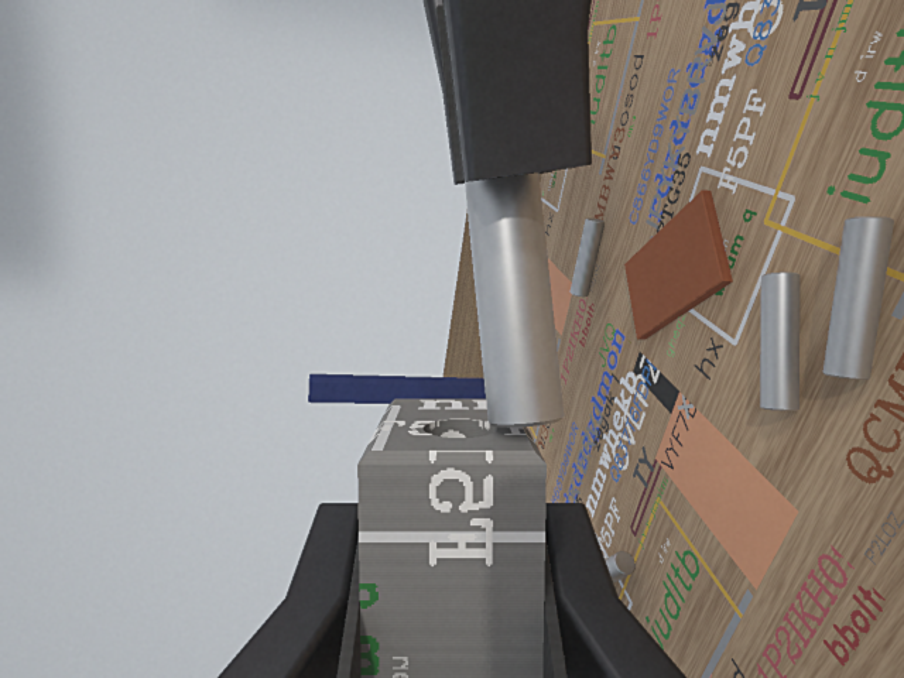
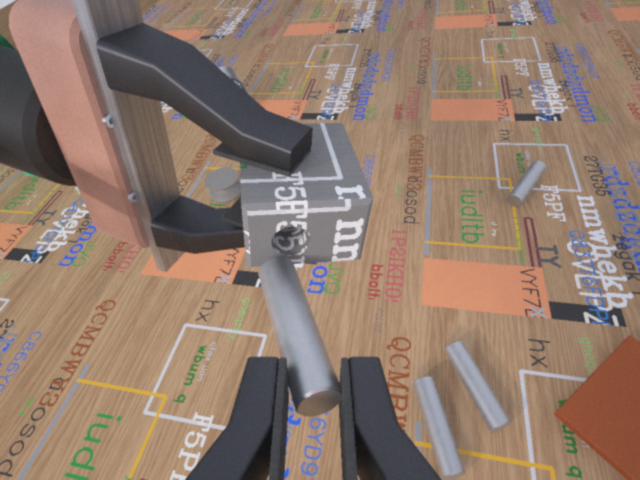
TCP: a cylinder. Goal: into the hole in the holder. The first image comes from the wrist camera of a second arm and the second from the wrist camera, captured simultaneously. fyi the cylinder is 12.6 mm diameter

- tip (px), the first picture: x=526, y=422
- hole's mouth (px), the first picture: x=460, y=427
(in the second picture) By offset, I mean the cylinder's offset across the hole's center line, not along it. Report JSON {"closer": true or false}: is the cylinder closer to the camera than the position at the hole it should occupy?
{"closer": false}
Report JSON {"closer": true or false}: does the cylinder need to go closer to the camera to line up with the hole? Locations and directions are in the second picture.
{"closer": true}
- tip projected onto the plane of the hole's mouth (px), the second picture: x=276, y=265
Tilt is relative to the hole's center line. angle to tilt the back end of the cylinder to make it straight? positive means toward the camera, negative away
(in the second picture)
-5°
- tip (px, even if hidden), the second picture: x=276, y=269
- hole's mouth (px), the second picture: x=291, y=241
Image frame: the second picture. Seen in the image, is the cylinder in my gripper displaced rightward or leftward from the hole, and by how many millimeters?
Leftward, 6.1 mm
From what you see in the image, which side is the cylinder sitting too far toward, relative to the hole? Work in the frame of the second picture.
The left
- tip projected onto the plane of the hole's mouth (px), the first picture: x=526, y=435
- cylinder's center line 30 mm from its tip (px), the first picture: x=508, y=243
